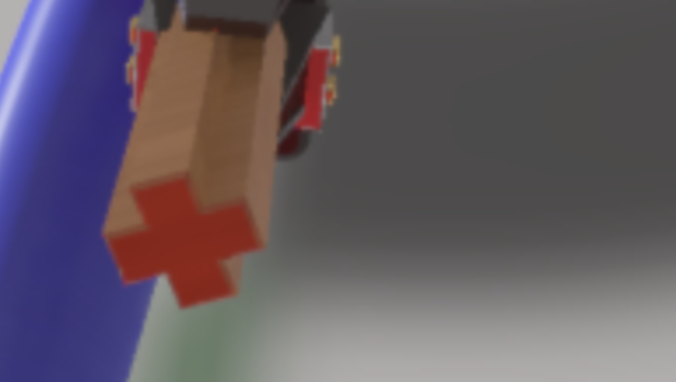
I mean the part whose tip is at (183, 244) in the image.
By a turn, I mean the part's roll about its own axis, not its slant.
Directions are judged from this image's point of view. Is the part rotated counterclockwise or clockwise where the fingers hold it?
counterclockwise
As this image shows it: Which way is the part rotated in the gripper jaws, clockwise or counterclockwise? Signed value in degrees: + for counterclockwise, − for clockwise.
24
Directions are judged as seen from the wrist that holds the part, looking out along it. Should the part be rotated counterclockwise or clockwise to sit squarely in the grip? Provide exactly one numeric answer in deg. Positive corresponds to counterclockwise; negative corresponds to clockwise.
24
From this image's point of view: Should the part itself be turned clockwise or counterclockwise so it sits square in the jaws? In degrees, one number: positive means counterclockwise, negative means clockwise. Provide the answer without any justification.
-24
